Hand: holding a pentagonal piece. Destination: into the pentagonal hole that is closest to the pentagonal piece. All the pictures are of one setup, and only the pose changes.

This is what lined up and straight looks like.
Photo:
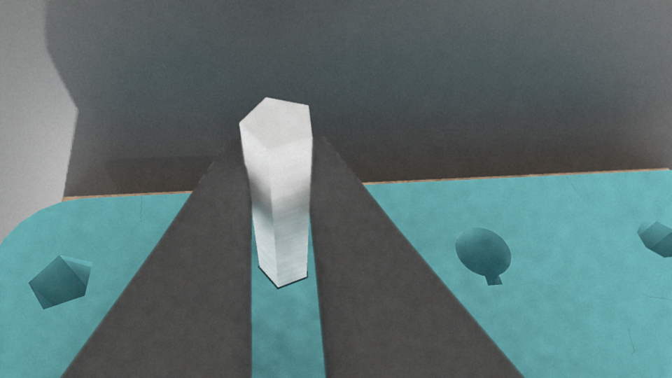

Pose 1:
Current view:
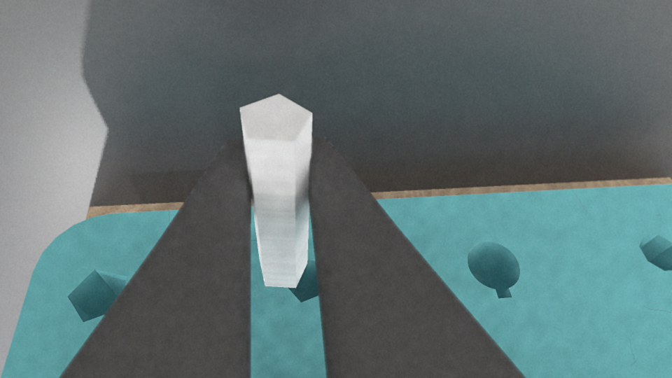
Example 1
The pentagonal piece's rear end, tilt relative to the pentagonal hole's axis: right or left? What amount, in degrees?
0.2 deg left

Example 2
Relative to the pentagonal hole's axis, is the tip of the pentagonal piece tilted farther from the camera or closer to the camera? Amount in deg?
3.8 deg closer

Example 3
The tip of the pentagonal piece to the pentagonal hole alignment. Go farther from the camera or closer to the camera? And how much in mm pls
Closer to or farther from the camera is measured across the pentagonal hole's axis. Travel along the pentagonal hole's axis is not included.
1 mm farther

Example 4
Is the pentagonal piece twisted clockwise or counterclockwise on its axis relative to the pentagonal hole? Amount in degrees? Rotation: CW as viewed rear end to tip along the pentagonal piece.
26.6 deg clockwise

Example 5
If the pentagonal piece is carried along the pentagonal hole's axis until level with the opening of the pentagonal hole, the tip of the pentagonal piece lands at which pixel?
[283, 282]

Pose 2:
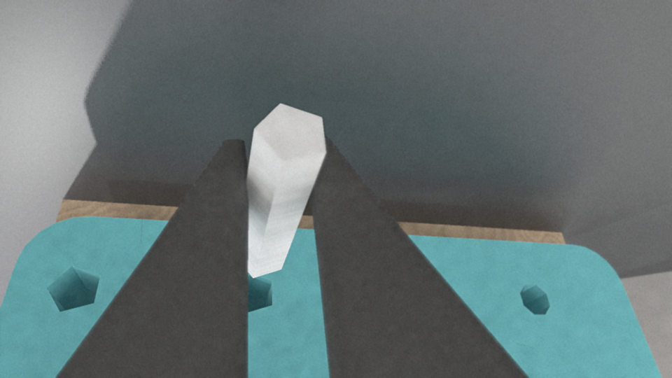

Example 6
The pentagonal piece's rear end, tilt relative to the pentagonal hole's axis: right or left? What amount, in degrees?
0.2 deg right

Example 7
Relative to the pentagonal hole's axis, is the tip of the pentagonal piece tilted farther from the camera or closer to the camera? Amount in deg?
0.3 deg closer

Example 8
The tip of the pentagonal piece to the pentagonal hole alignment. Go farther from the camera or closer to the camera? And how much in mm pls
2 mm farther

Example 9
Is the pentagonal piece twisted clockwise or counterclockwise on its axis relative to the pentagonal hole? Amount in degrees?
2.3 deg counterclockwise

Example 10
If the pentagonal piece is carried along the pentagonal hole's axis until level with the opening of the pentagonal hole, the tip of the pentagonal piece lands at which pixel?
[249, 300]

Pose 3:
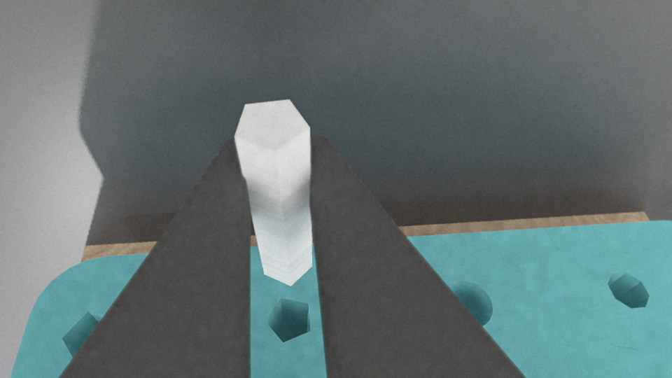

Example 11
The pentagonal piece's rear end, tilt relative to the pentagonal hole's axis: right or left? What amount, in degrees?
2.1 deg left

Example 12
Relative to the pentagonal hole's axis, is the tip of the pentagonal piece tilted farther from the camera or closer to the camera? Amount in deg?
1.1 deg farther

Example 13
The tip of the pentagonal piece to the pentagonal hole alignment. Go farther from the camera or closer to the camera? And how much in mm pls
4 mm closer

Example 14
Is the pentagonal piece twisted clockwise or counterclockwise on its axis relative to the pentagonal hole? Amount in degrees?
23.1 deg counterclockwise

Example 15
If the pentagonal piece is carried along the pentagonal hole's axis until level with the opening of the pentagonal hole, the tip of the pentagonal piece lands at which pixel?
[288, 298]

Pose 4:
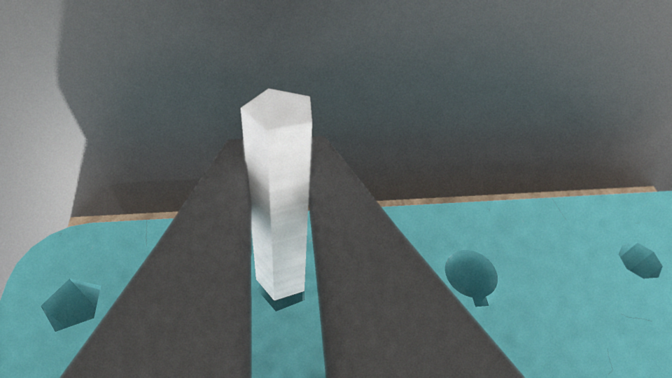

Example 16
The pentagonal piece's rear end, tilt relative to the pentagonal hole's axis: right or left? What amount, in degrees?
1.3 deg right

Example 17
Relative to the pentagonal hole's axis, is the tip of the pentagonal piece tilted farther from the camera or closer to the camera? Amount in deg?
7.9 deg closer

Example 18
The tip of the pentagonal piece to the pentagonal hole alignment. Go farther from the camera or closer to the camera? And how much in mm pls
2 mm farther

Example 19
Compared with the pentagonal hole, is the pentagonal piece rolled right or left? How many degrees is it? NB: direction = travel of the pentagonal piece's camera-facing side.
2.2 deg left

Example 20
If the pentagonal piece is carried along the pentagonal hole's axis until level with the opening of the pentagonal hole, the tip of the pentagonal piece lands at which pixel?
[283, 296]

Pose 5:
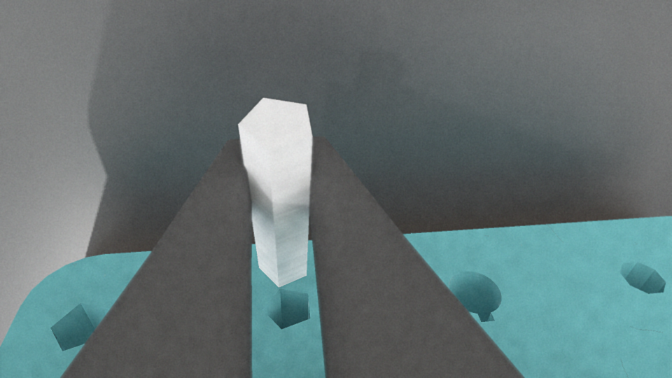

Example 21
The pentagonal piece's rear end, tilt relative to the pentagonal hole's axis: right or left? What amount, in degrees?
0.4 deg right

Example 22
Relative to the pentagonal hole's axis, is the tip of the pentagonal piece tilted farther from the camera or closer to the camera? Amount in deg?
12.9 deg farther

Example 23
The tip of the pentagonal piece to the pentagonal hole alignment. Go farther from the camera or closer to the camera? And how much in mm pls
2 mm closer

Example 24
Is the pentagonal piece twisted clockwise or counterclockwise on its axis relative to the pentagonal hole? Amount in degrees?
2.8 deg counterclockwise

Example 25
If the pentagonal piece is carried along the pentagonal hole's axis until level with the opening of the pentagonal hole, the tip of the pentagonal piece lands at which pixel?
[286, 300]

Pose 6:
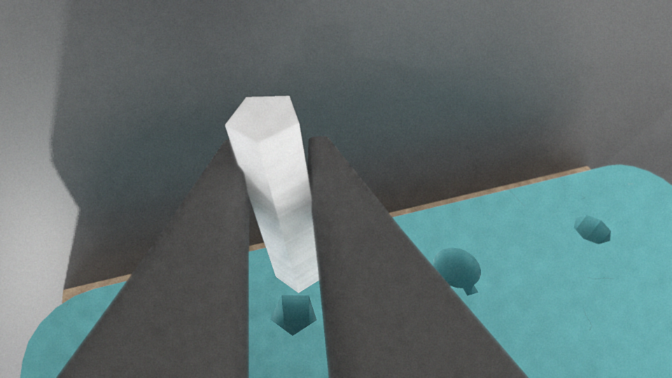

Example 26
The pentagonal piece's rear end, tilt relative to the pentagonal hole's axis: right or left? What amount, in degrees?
6.3 deg left

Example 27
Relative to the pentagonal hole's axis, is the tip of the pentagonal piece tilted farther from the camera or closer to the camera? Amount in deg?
1.2 deg farther

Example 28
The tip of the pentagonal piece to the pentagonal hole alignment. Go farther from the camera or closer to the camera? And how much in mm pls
0 mm

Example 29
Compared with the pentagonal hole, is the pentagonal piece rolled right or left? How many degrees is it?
2.4 deg left

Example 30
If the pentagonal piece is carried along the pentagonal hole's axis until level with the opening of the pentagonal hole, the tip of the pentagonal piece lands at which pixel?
[301, 311]

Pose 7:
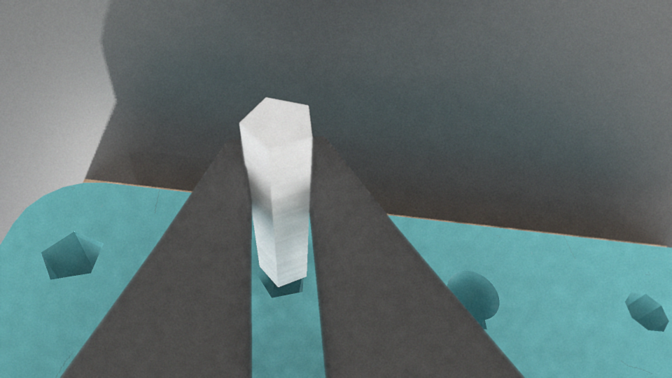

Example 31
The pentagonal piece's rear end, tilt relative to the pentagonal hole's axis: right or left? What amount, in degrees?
4.9 deg left

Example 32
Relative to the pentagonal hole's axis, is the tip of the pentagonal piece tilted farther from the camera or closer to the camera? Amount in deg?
3.0 deg farther

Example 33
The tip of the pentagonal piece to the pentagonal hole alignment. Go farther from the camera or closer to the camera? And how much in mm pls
0 mm

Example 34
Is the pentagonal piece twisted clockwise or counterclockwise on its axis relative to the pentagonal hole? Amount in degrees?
8.2 deg counterclockwise

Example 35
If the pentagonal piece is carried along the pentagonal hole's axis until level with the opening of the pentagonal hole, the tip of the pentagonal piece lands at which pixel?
[283, 277]
